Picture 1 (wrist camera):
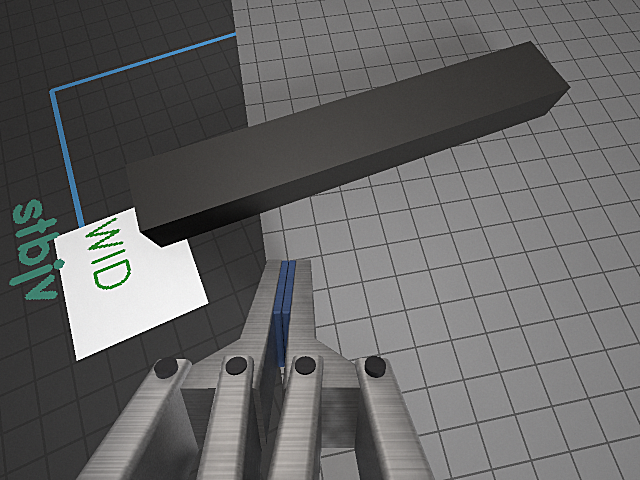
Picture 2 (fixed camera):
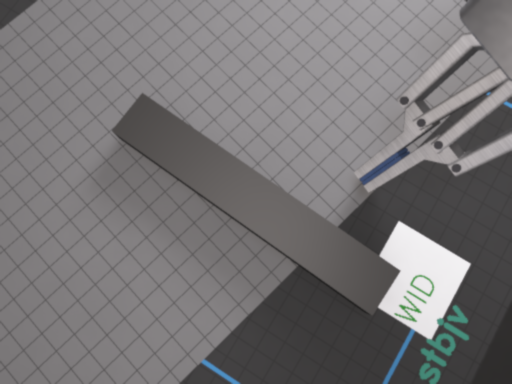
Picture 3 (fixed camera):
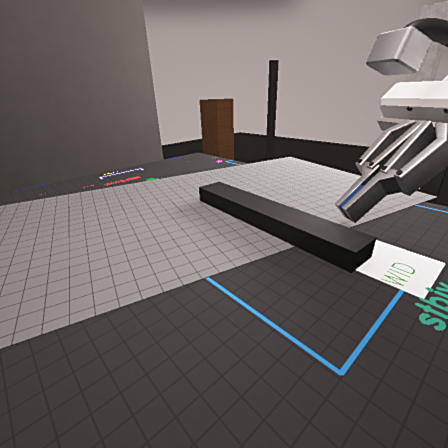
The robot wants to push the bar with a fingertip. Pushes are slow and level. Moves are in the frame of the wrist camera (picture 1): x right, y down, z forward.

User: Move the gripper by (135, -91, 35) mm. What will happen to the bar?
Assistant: It slides along with almost no turn.
